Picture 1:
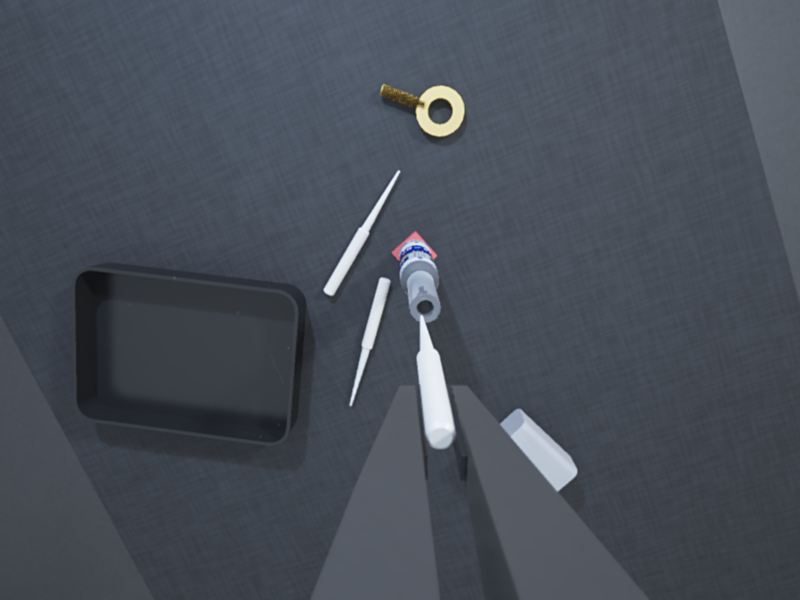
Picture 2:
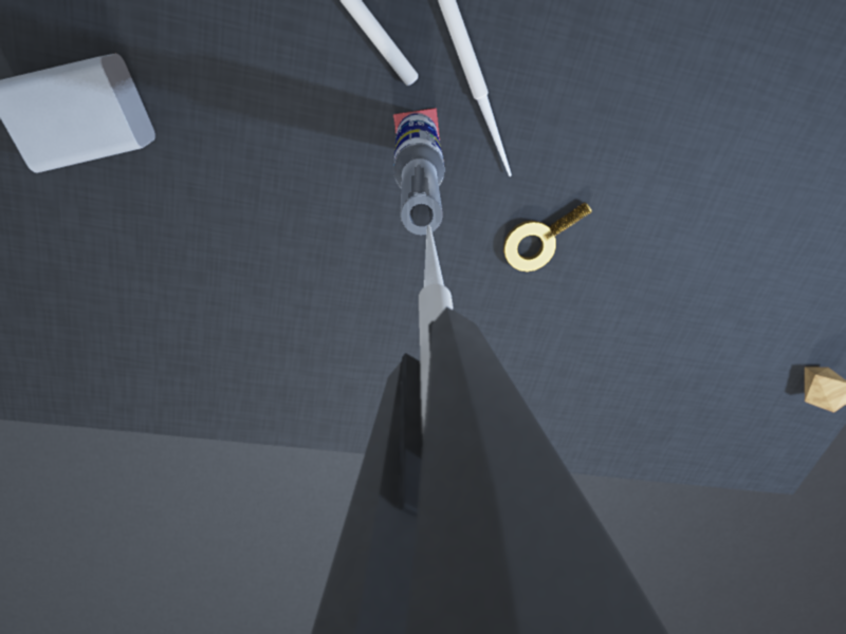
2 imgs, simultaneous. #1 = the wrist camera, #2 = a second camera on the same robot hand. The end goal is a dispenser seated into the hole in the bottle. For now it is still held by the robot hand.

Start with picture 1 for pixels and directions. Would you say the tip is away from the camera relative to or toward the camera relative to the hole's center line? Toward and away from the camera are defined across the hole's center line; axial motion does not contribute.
toward

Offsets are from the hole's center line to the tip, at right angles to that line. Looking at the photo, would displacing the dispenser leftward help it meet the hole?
No

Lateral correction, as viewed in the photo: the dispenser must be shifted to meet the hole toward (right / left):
Right

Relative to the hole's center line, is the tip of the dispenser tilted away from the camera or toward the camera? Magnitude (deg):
0°
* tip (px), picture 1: x=421, y=316
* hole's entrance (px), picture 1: x=425, y=308
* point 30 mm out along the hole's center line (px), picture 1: x=429, y=329
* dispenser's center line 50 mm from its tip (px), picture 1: x=428, y=360
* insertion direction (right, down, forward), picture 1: [0.00, -0.27, 0.96]
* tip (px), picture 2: x=428, y=226
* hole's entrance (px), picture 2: x=421, y=215
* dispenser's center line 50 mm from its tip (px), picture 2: x=435, y=302
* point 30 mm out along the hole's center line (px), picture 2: x=423, y=250
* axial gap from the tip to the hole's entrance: 15.1 mm
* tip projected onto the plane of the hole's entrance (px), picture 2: x=427, y=210
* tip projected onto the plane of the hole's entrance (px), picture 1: x=419, y=306

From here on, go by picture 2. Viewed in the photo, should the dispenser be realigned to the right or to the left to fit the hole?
Left

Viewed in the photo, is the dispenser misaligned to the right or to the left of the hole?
Right
